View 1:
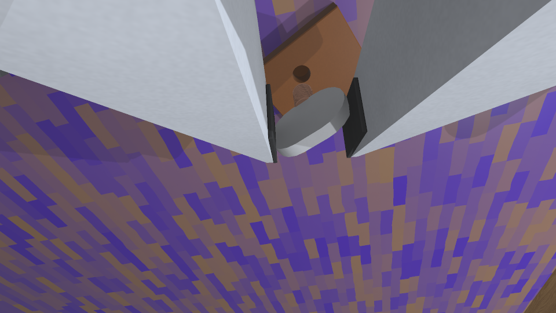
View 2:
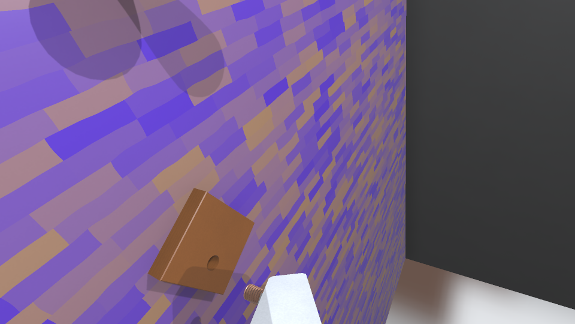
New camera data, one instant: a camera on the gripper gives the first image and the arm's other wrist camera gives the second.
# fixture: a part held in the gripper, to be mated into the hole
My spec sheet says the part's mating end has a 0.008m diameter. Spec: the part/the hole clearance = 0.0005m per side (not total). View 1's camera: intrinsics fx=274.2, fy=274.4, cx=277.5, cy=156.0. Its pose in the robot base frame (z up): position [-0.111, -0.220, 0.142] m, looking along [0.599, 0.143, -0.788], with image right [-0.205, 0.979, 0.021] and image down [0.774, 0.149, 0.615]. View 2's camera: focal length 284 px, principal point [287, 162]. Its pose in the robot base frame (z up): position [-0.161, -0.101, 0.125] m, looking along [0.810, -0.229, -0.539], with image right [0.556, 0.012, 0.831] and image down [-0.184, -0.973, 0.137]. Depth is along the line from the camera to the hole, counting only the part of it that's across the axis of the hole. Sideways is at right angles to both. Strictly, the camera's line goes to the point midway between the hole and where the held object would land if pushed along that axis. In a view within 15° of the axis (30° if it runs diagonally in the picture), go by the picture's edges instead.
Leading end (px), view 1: [302, 91]
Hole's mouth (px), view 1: [301, 74]
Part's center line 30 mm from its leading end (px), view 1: [311, 137]
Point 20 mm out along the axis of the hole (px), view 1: [305, 91]
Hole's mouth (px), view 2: [213, 263]
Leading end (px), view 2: [248, 291]
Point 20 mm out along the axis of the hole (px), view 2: [239, 275]
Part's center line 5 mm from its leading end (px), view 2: [256, 295]
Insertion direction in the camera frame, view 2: [-0.83, -0.14, 0.54]
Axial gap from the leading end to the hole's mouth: 29.5 mm
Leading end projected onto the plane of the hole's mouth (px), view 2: [208, 271]
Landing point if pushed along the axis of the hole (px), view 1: [296, 65]

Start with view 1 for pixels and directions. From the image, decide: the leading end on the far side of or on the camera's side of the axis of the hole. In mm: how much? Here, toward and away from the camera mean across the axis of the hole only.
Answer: Camera's side, 4.8 mm

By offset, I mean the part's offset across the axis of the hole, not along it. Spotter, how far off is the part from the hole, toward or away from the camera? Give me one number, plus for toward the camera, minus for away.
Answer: +4.8 mm

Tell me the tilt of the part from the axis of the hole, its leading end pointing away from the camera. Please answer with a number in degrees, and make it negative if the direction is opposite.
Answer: -3

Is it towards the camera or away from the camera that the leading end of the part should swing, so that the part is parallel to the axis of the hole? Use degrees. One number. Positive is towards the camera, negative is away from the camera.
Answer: -3
